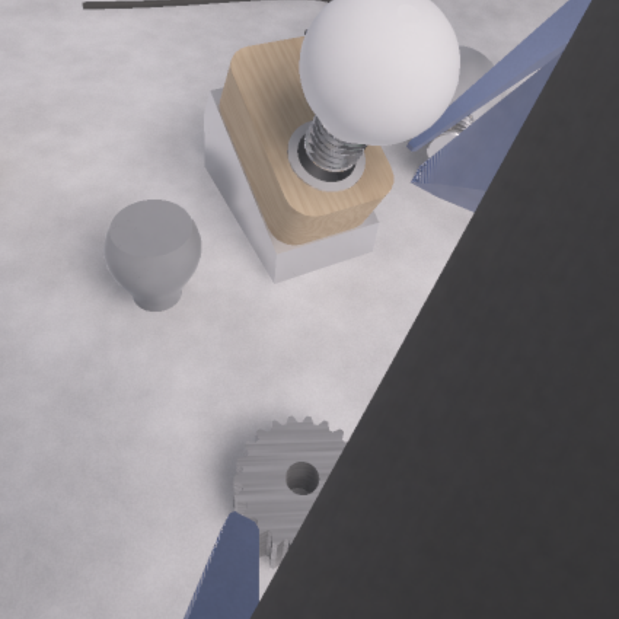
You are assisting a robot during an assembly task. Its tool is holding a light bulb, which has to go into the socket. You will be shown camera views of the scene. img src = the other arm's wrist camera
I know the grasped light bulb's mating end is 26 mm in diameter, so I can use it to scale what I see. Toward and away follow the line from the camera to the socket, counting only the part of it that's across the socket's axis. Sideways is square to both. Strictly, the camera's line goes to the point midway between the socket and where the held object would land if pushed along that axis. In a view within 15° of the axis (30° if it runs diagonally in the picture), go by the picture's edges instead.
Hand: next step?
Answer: It's lined up and straight, so slide it straight in.
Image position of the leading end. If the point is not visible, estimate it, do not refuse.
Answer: [331, 146]
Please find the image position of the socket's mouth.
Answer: [327, 154]
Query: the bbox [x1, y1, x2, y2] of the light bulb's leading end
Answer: [305, 123, 357, 170]
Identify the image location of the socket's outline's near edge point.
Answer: [313, 177]
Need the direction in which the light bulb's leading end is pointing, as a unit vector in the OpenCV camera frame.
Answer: [-0.25, 0.45, 0.86]
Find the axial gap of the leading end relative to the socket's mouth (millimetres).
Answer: 7 mm
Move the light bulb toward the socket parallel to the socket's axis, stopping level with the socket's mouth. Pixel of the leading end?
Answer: [327, 154]
